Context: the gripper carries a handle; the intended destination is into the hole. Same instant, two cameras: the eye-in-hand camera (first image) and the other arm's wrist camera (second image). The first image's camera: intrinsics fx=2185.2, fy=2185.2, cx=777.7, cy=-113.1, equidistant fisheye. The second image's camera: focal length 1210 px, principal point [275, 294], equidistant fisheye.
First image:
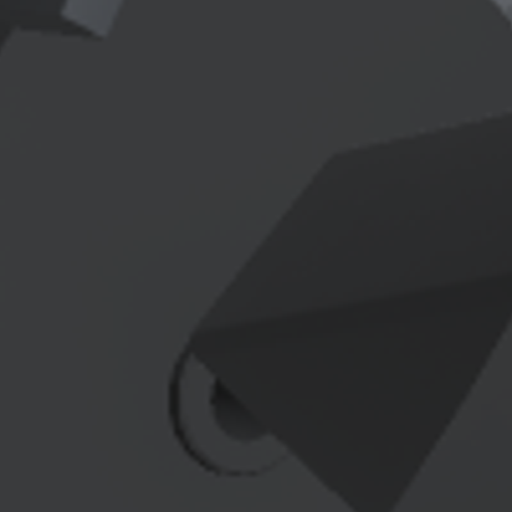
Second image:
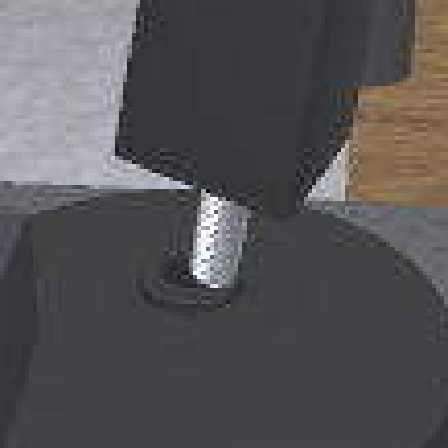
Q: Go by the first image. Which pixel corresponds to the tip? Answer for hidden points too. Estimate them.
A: [242, 358]

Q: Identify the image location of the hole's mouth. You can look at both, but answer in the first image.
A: [247, 398]

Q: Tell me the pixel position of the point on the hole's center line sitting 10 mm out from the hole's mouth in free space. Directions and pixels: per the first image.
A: [315, 409]

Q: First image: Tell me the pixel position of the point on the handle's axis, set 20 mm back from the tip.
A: [361, 337]

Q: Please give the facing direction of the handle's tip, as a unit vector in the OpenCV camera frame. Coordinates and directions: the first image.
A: [-0.66, 0.26, 0.71]

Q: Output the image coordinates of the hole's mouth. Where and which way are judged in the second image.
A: [191, 270]

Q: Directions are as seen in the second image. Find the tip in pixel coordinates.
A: [213, 272]

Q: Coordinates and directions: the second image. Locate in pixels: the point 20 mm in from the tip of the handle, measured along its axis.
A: [236, 139]

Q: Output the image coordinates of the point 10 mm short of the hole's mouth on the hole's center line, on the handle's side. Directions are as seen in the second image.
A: [189, 203]

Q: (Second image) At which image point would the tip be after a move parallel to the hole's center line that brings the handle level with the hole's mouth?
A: [213, 283]

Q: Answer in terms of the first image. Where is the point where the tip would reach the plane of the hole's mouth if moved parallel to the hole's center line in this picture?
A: [231, 356]

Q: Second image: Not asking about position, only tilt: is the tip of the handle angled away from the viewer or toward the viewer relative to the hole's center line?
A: away

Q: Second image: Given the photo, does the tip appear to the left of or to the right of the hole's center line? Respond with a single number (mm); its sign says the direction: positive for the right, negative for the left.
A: 2.8

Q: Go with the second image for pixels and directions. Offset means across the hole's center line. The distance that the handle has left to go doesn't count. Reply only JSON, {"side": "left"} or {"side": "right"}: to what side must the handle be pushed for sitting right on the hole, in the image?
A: {"side": "left"}

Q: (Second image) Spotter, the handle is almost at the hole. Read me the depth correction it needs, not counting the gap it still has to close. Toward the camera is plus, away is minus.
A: -2.9 mm

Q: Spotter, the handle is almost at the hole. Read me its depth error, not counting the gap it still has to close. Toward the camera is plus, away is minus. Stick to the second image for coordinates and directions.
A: +2.9 mm

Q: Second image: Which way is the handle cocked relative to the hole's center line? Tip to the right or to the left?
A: left

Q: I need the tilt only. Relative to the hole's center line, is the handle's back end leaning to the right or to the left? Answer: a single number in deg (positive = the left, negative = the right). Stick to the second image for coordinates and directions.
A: -8
